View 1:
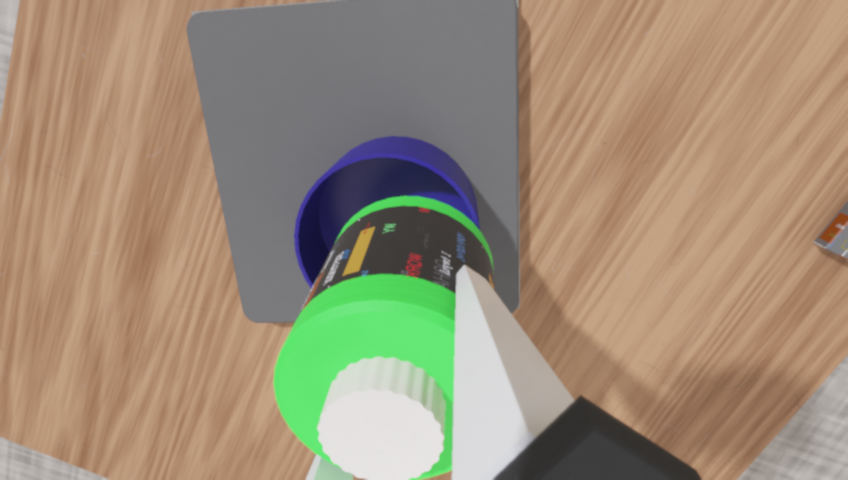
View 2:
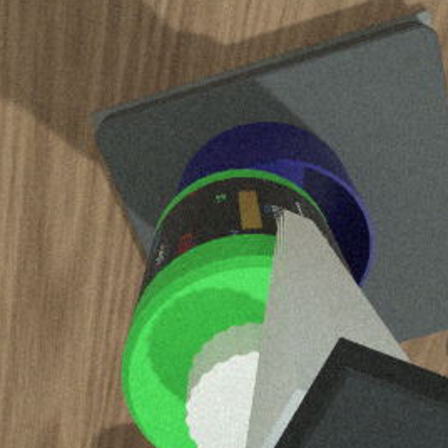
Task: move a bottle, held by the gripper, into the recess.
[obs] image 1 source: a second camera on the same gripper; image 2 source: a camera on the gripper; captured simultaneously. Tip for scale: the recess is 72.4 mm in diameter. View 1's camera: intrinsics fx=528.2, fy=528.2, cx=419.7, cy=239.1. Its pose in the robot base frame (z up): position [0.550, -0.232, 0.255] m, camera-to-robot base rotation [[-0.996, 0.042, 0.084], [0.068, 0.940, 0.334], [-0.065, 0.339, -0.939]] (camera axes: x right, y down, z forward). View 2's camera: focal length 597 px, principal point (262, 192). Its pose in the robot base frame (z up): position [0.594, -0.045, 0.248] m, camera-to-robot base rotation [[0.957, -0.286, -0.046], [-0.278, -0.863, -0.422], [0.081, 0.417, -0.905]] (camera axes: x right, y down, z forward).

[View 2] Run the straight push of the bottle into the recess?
No. Tilt the bottle's rear end 6° to the far side, pivoting on its leading end. Move the bottle 11.2 mm right and 6.0 mm to the far side. Then guide it straight in.

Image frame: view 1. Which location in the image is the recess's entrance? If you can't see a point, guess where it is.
(387, 246)

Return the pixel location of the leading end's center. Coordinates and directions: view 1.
(412, 269)

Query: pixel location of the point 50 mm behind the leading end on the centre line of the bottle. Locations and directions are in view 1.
(397, 348)

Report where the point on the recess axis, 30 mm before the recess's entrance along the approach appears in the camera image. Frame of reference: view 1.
(376, 277)

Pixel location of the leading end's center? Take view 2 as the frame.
(242, 252)

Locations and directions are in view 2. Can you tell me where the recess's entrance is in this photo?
(273, 254)

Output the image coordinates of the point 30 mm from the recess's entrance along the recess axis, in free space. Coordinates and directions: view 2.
(283, 301)

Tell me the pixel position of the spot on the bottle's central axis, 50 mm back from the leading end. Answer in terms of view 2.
(249, 327)

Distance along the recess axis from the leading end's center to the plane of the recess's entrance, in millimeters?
5.7 mm

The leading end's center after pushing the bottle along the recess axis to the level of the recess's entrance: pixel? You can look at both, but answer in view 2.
(241, 244)

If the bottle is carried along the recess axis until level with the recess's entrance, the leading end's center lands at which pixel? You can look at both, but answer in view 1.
(413, 263)

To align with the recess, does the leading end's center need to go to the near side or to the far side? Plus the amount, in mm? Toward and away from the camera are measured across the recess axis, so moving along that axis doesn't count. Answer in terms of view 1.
Near side, 4.0 mm

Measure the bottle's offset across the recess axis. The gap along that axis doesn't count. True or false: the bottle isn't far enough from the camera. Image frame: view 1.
False

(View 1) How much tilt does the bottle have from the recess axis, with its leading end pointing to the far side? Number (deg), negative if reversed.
-6
